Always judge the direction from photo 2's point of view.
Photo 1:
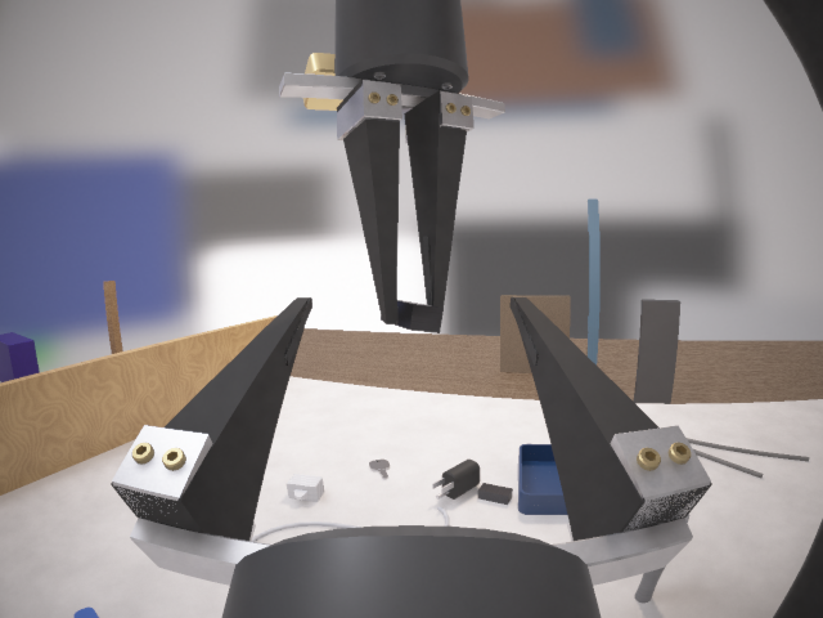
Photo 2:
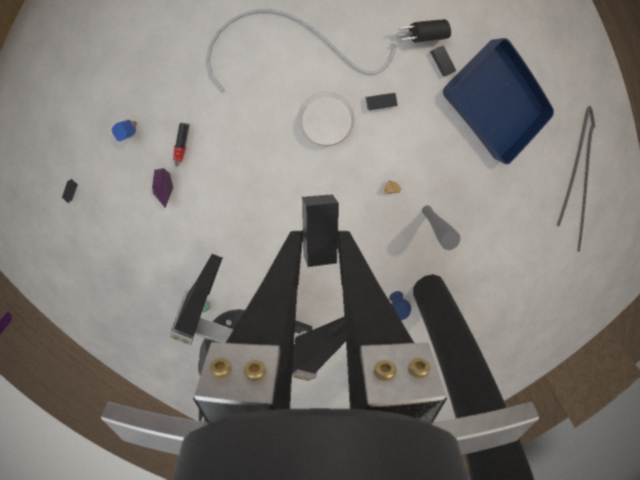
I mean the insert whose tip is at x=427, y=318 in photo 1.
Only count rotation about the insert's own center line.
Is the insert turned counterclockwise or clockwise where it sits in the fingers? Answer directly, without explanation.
Counterclockwise
